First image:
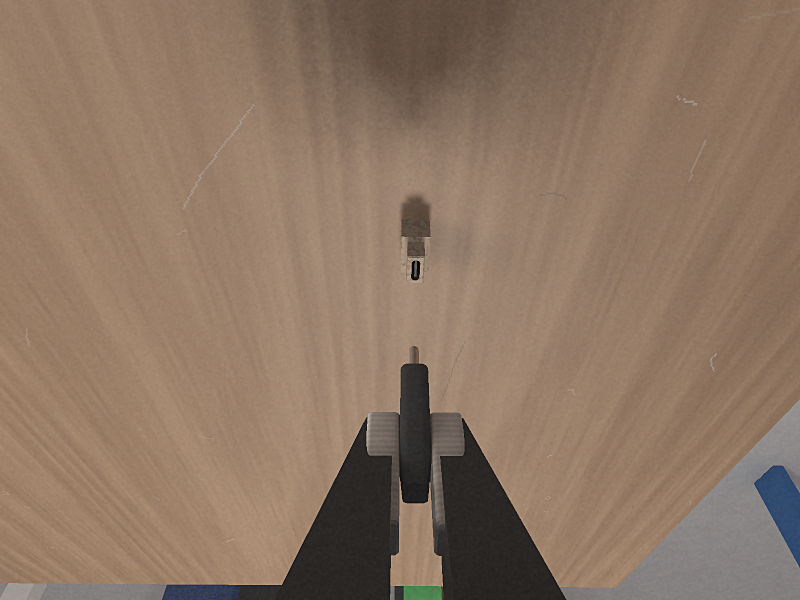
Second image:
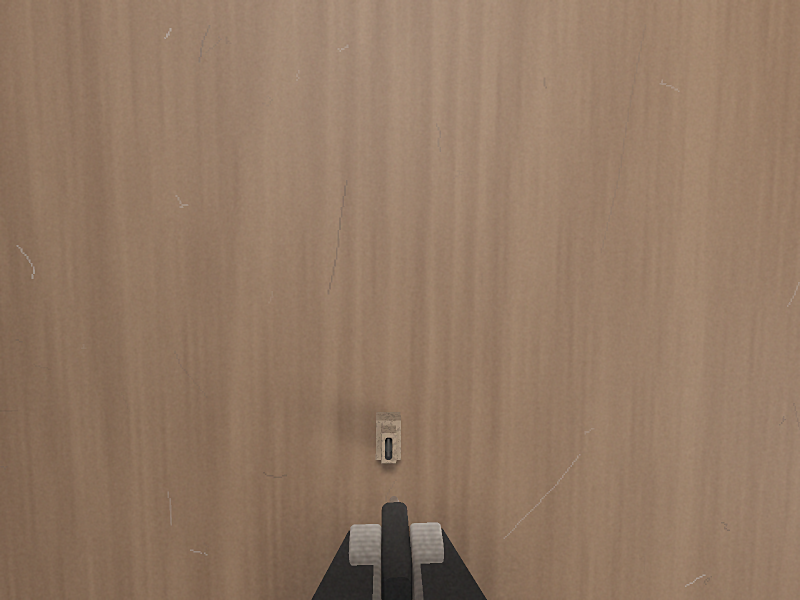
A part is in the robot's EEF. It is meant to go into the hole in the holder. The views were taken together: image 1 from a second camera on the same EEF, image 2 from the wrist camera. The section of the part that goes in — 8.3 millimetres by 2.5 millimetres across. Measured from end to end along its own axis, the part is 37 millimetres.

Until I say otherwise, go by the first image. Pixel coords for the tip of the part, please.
[413, 355]
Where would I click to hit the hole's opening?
[415, 270]
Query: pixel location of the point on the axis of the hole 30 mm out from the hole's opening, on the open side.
[417, 339]
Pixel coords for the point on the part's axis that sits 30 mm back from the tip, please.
[415, 461]
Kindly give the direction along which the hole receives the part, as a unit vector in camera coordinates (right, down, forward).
[0.00, -0.68, 0.73]
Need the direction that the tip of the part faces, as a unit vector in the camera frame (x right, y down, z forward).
[0.00, -0.69, 0.72]
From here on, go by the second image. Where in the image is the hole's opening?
[388, 448]
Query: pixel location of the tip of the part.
[393, 509]
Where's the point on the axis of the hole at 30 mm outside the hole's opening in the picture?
[389, 488]
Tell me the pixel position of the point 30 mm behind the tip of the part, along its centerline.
[396, 577]
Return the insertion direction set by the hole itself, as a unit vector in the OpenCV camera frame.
[-0.04, -0.08, 1.00]
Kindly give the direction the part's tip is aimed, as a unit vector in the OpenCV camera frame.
[-0.04, -0.06, 1.00]
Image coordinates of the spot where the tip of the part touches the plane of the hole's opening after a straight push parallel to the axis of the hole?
[391, 454]
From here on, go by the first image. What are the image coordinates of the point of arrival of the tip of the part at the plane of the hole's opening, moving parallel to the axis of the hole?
[412, 265]
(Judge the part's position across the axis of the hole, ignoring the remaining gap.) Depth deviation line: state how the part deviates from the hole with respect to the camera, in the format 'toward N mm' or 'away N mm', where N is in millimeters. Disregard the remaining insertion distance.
toward 2 mm
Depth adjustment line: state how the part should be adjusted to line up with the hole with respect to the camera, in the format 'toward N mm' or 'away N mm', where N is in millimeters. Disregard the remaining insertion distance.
away 2 mm
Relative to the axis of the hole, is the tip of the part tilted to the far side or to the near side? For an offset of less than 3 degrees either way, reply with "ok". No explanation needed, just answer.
ok
